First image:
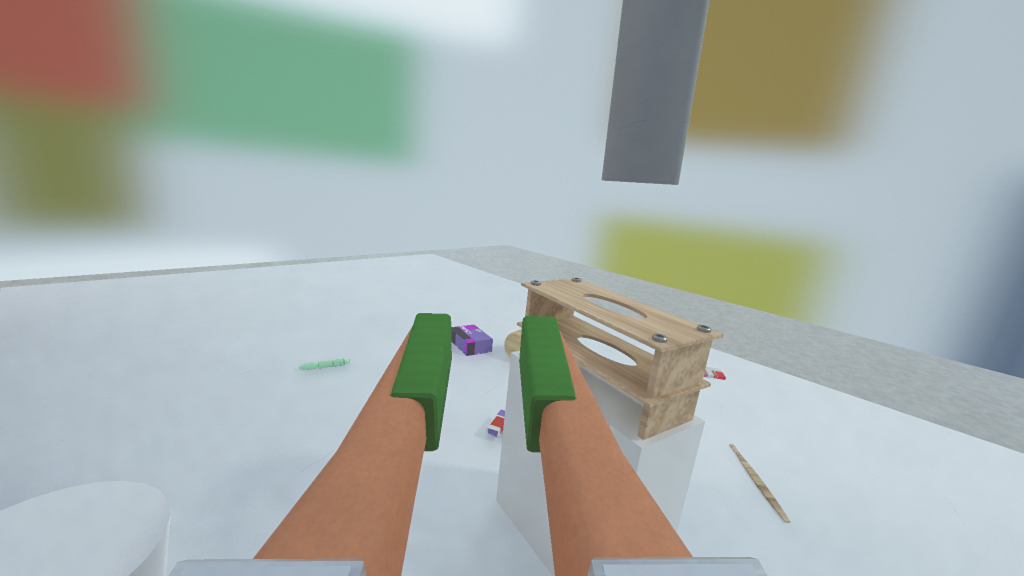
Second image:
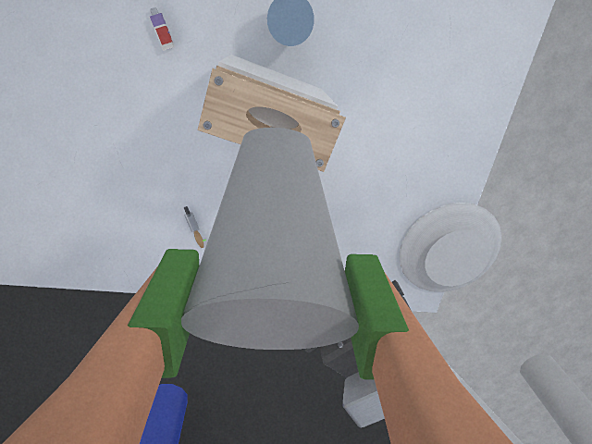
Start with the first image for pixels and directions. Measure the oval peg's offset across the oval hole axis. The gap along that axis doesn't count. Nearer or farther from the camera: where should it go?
nearer
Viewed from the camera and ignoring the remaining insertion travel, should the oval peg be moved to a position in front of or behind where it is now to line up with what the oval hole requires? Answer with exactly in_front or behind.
in_front
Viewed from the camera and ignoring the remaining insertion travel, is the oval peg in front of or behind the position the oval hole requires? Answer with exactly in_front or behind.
behind
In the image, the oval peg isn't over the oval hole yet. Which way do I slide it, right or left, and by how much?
Left, 2 mm
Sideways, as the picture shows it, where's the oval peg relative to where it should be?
Too far right
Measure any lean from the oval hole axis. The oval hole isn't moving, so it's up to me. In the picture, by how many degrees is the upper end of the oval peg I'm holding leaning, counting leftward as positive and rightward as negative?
2°
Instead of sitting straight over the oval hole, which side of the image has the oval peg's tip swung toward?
Right
